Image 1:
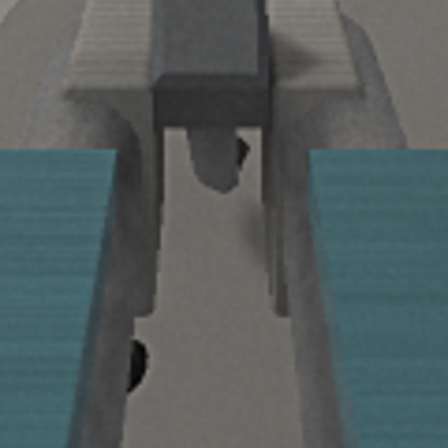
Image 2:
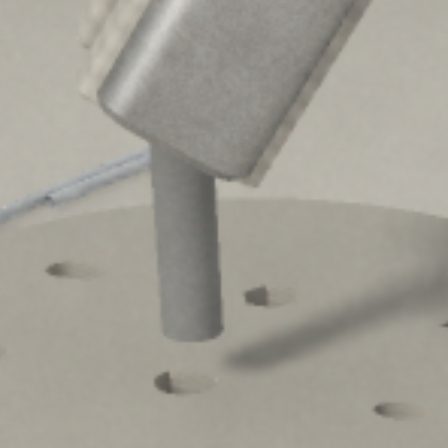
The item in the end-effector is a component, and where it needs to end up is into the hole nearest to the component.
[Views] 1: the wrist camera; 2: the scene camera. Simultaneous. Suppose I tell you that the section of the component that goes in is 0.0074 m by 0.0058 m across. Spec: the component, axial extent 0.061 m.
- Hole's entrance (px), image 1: (224, 161)
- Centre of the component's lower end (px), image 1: (221, 161)
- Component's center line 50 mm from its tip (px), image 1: (212, 60)
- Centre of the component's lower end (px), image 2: (192, 329)
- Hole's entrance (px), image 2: (185, 381)
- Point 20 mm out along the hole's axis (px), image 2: (174, 228)
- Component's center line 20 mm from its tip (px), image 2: (183, 174)
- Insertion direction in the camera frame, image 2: [-0.04, 0.86, 0.51]
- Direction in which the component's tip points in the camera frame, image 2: [-0.06, 0.85, 0.52]
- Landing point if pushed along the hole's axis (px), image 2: (196, 382)
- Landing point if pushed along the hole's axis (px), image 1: (220, 172)
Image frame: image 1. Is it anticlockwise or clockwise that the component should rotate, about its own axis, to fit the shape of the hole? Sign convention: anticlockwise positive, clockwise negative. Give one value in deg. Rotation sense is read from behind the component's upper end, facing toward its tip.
-25
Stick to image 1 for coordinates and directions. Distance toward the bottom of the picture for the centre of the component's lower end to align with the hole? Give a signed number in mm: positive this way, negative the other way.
-1.3
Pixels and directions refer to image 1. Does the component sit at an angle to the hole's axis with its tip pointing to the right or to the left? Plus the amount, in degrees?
Right, 1°
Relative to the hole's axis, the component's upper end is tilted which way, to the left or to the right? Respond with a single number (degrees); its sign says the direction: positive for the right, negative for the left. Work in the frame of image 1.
-1
